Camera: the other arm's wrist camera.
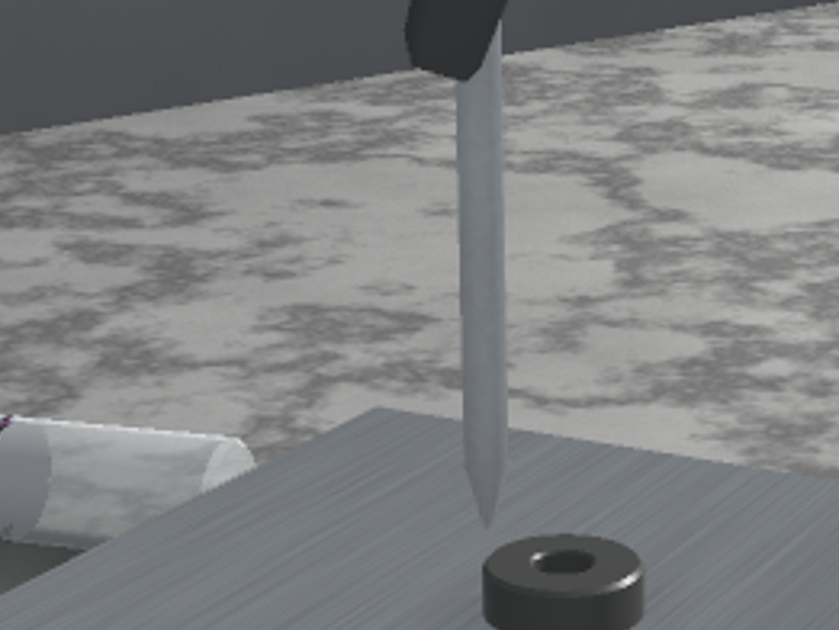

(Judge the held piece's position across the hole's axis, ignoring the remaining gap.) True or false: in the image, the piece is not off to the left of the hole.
False
